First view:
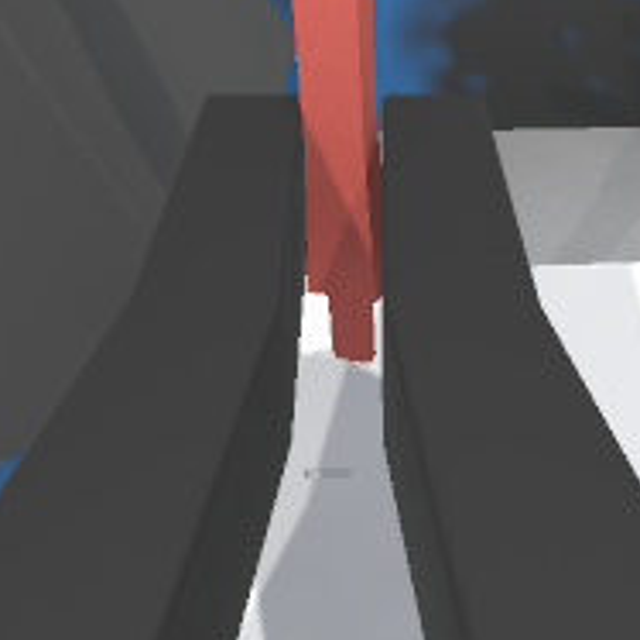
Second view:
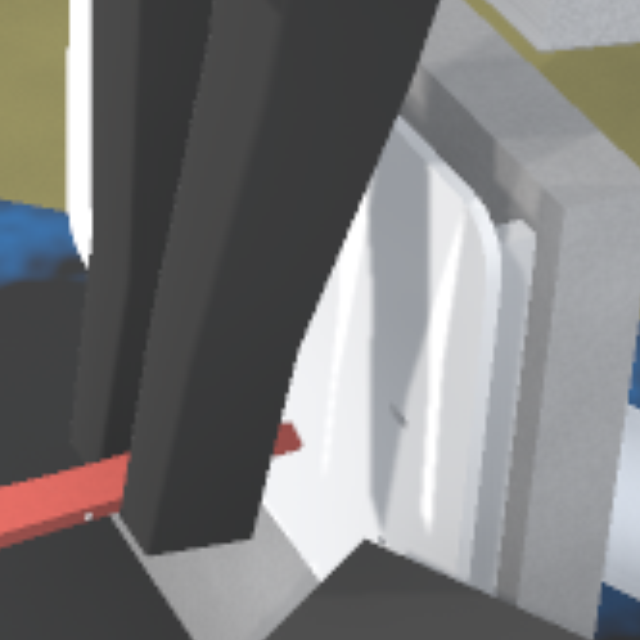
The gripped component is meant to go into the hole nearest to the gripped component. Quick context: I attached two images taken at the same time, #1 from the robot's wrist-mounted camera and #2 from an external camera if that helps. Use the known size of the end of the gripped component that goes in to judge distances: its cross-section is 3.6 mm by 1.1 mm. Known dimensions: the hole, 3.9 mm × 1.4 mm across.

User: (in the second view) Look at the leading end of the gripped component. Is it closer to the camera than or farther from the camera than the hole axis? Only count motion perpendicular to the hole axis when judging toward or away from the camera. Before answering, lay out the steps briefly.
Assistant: The second view: tip at (296, 434), hole at (398, 416)
The first view: tip at (354, 357), hole at (327, 473)
Let g be the gap along the axis, d the offset away from the second view's camera, and s the offset downward in the second view
s ≈ -0.9 mm
In the second view it looks 10.9 mm out along the axis: 0.91 g + 0.41 d = 10.9
In the first view it looks 2.6 mm across the axis (right is positive): 0.79 d - 0.62 s = 2.6
Solving: g = 10.8 mm, d = 2.6 mm
=> Farther
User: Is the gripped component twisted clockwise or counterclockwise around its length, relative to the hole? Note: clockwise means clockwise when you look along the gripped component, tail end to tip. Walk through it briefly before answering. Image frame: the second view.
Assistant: Across its tip, its midline runs from (290, 423) to (302, 446)
Matched to the hole, that would run from (289, 426) to (303, 442)
So it's rolled about 20° clockwise
=> Clockwise
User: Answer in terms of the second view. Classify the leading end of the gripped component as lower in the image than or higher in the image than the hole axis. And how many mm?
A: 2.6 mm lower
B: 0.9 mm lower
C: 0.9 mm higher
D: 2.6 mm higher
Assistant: C
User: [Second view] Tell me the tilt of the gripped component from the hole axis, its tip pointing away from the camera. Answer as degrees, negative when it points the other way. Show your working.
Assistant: If it were straight, the gripped component would be seen about 68° from end-on
It's seen about 66° from end-on
Its tail end leans 68 - 66 = 2° closer to the camera, so its tip points farther from the camera
=> 2
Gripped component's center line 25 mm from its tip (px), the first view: (336, 62)
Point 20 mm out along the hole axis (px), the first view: (317, 262)
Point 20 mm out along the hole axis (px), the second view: (227, 462)
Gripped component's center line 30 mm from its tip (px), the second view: (35, 507)
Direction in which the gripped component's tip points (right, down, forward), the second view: [0.90, -0.23, 0.38]
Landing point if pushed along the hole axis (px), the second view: (386, 410)
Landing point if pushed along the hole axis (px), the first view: (358, 466)
